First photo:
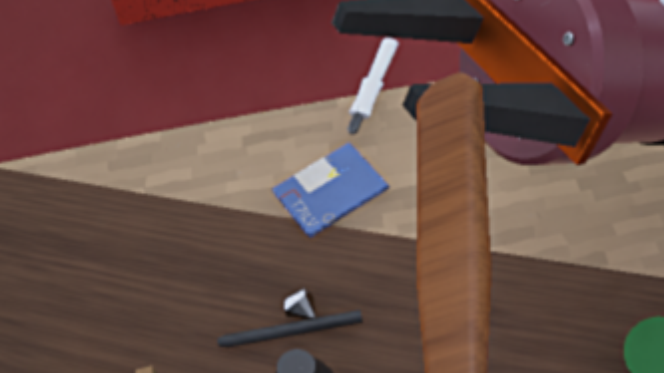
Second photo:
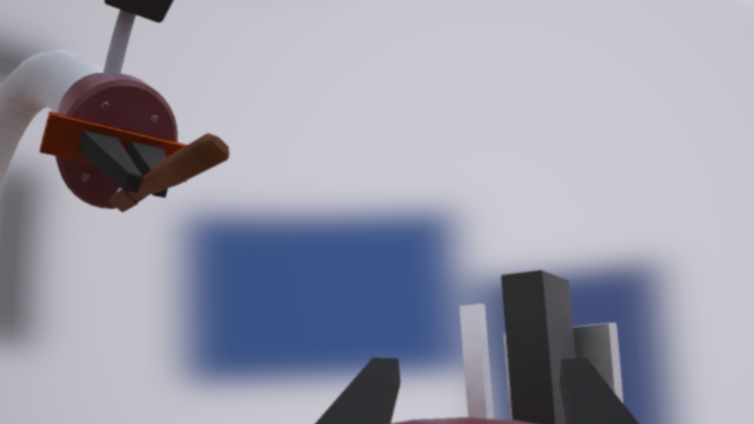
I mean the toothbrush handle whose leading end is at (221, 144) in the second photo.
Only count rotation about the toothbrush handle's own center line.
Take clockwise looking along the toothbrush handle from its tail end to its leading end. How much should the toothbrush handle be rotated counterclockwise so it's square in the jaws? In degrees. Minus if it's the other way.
-29

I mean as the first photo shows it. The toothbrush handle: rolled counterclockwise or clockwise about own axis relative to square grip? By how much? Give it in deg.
counterclockwise, 29°

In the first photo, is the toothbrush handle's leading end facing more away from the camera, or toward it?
away
